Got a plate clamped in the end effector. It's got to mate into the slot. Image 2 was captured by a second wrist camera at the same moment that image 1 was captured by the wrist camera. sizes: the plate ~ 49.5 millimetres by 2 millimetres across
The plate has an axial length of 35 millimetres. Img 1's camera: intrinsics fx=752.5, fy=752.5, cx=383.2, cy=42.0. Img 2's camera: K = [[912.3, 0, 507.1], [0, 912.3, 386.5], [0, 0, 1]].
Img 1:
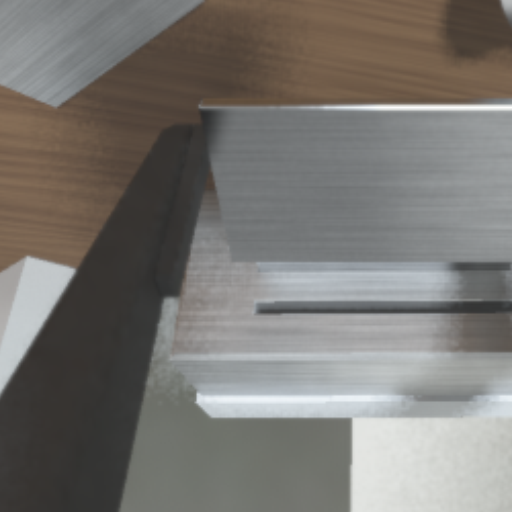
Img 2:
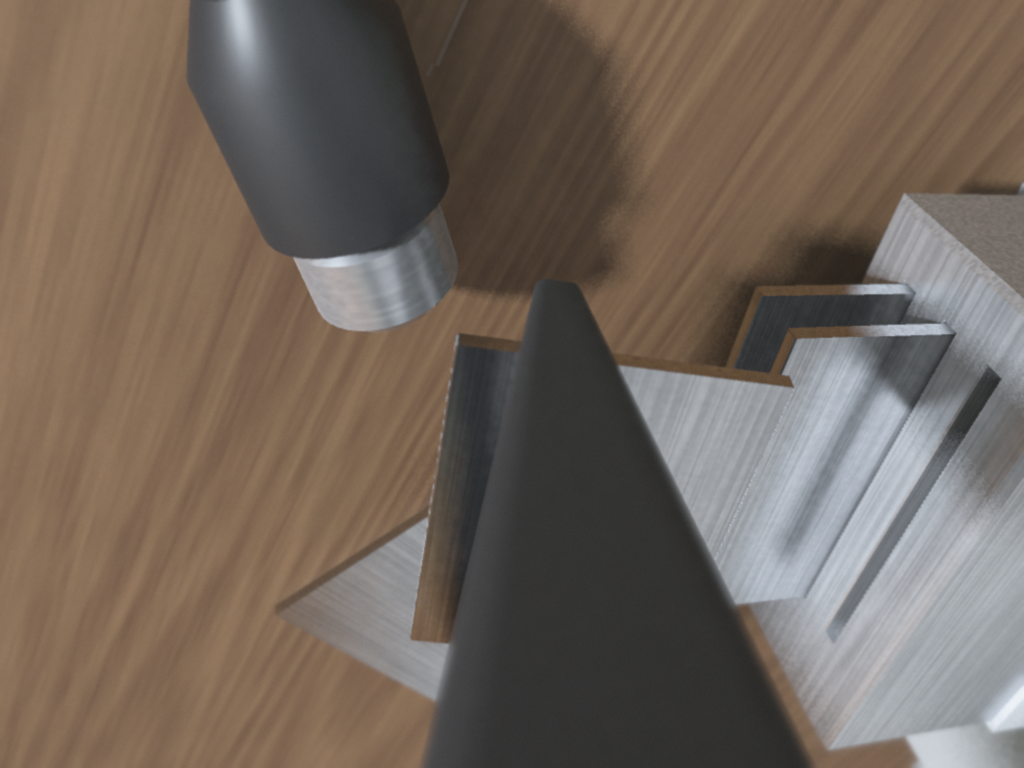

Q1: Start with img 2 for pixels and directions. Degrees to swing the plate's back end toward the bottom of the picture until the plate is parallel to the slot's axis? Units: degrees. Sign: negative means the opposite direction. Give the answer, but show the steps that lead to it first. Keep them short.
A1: Leading end at (720, 539)
30 mm back along its center line: (473, 512)
If it were straight, that would be at (479, 563)
The difference has a component of 52.5 px toward the top of the picture
At about 8.86 px/mm, that's 52.5 / 8.86 = 5.9 mm
Its back end leans asin(5.9 / 30) = 11° that way, so its leading end points toward the bottom of the picture
Answer: 11
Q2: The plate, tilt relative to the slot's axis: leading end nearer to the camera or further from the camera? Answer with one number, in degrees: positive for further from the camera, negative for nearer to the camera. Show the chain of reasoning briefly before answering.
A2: If it were straight, the plate would be seen about 62° from end-on
It's seen about 70° from end-on
Its back end leans 70 - 62 = 8° further from the camera, so its leading end points nearer to the camera
Answer: -8
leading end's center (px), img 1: (383, 257)
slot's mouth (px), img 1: (384, 306)
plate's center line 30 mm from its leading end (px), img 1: (383, 129)
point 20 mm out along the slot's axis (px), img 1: (383, 269)
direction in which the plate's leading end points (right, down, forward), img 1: [0.00, 0.77, 0.63]
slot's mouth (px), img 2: (899, 522)
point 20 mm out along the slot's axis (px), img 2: (762, 536)
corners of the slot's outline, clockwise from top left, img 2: (986, 365), (999, 379), (832, 644), (824, 630)
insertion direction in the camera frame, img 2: [0.96, -0.04, 0.28]
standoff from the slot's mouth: 25.7 mm
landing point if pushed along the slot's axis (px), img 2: (899, 521)
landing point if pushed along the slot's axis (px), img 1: (385, 306)
